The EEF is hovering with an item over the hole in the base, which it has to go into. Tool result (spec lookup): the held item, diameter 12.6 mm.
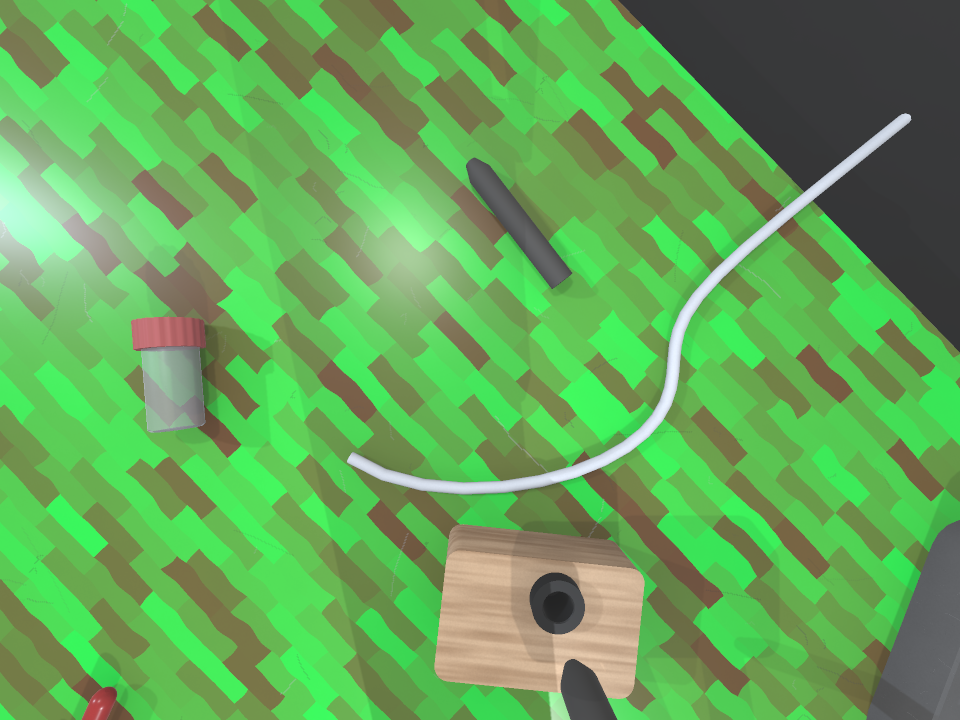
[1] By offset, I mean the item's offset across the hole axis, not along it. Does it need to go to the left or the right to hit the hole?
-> right
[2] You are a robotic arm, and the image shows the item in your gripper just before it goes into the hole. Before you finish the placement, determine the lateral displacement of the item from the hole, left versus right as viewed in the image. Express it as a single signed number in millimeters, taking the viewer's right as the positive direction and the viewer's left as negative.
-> -2.6 mm
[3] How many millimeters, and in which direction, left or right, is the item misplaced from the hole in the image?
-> 2.6 mm, left
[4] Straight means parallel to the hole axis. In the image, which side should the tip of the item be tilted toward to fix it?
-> Right
